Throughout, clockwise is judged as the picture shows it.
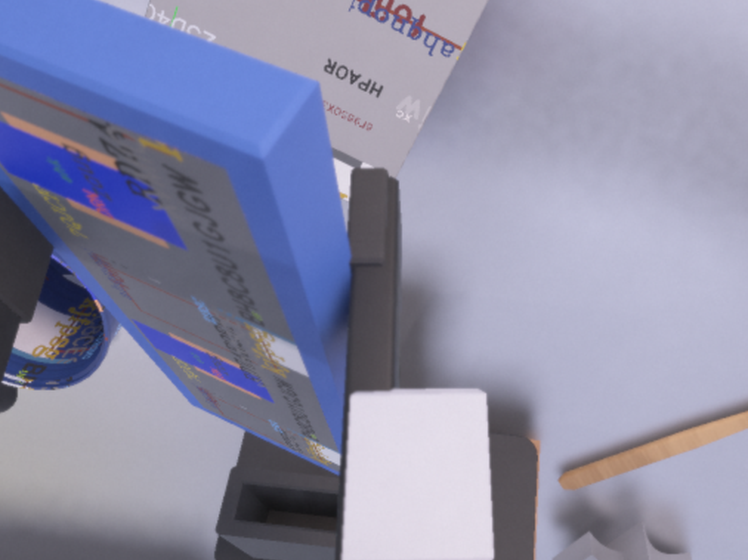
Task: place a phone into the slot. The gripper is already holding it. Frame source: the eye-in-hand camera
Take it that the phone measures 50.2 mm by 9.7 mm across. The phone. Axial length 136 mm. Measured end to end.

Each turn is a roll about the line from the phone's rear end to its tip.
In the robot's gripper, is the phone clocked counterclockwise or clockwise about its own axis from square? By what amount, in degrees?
Clockwise, 25°
